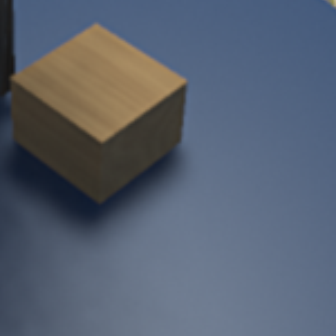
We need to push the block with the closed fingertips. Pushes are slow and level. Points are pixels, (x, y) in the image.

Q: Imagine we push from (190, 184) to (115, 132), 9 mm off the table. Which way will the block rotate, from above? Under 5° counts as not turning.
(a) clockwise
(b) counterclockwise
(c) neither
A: c
